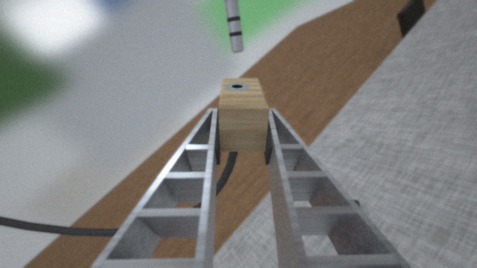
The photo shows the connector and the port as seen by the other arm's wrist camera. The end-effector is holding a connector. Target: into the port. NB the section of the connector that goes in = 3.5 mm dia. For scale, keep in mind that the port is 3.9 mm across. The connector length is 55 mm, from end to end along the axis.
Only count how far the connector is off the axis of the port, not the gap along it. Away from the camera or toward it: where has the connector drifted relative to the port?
Toward it
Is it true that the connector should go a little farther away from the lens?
Yes
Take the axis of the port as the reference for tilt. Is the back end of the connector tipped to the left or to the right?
left
